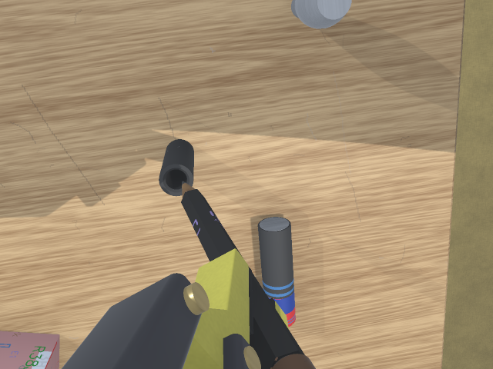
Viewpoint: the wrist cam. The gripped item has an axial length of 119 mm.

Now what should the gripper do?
Swing the gripped item's tail end 12.3° to the left and 2.2° away from the viewer, pivoting on its leading end. Move the gripped item 2.9 mm to the left and 2.5 mm away from the viewer. Then slide it straight in.

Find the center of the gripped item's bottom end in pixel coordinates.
(182, 182)

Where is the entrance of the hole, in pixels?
(176, 180)

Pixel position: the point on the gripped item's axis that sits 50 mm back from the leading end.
(212, 235)

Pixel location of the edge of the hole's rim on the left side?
(165, 179)

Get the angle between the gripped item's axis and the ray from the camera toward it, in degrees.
22.3°

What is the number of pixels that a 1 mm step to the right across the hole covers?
2.3

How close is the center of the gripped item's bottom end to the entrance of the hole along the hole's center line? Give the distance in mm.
7.9 mm

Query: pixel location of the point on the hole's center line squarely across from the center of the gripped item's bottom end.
(175, 186)

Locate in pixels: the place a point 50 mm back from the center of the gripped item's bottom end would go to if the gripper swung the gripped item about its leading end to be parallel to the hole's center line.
(177, 239)

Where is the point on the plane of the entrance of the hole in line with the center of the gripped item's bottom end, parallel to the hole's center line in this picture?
(183, 175)
